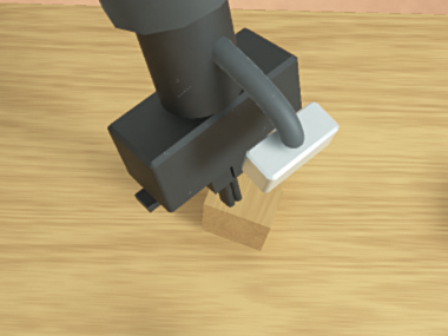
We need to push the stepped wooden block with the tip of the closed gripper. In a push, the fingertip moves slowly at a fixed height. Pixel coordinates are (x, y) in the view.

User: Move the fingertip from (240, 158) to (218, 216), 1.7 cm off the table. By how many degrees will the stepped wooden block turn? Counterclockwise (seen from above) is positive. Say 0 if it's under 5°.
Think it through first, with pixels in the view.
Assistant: In the view, it goes mostly down.
The center of mass is at (243, 203). Projected to the push's height, it's at (242, 207).
The push's line passes left of the center of mass.
Pushing down, left of the center of mass, turns it counterclockwise.
Answer: 41
